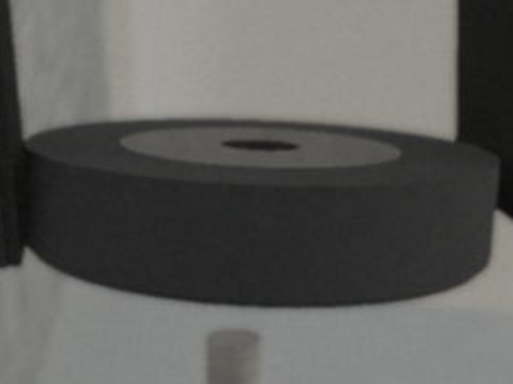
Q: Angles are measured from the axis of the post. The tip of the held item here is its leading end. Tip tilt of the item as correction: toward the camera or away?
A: As correction, the tip should be tilted 2.3° away from the camera.
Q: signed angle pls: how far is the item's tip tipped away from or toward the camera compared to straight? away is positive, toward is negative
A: -2.3°
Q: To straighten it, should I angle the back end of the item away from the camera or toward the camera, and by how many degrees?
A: Toward the camera, 2.3 degrees
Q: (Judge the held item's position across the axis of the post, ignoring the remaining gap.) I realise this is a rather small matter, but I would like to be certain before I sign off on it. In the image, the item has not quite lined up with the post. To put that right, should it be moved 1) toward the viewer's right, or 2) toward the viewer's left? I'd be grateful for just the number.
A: 2
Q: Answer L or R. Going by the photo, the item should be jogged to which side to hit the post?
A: L
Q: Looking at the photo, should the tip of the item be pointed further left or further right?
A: It should be pointed further right.
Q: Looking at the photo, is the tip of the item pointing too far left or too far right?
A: It's pointing too far left.
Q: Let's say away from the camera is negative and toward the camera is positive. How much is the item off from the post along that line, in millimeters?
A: -2.2 mm
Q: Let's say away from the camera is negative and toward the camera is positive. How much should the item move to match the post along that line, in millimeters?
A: +2.2 mm
